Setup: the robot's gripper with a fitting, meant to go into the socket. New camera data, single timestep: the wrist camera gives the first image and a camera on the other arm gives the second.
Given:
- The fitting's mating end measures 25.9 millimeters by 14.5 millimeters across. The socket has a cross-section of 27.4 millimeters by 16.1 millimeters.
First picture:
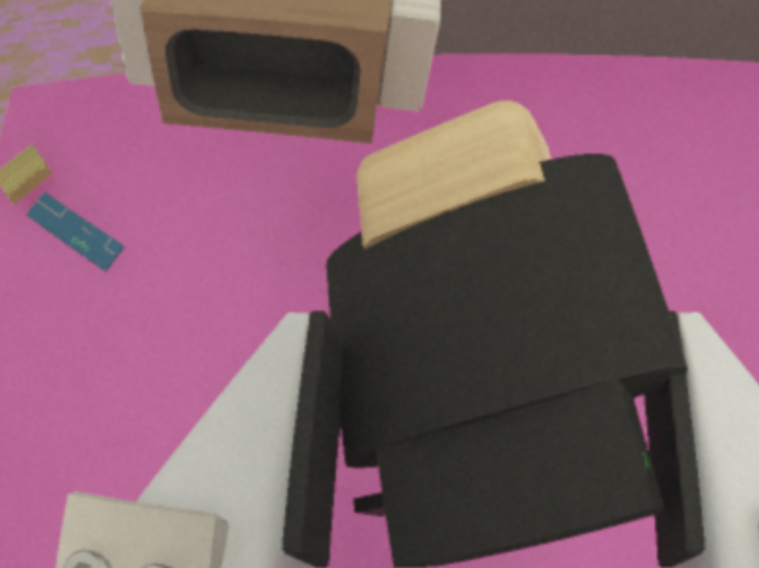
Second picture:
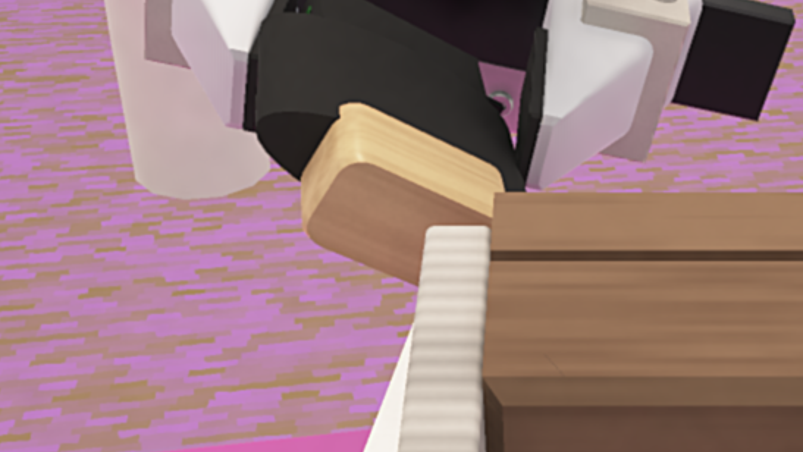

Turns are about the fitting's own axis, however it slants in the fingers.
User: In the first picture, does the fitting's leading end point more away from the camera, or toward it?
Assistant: Away
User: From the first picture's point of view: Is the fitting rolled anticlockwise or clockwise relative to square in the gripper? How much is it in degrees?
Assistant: 21° anticlockwise
